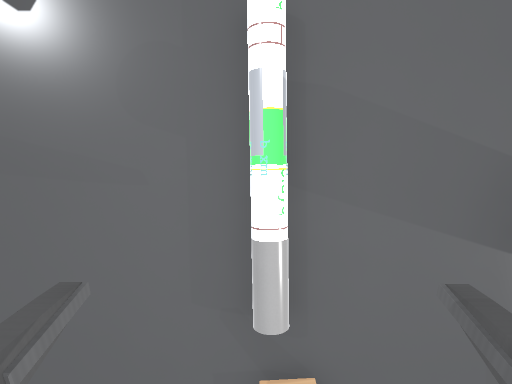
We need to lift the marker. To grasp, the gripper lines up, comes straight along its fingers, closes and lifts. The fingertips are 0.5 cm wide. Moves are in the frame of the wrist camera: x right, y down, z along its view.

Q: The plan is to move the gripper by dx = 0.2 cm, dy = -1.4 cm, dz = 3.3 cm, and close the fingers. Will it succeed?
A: No

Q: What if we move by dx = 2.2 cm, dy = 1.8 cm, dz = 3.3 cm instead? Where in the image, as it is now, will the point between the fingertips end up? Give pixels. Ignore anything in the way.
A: (312, 307)

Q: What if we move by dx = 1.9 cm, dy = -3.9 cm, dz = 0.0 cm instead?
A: (323, 163)
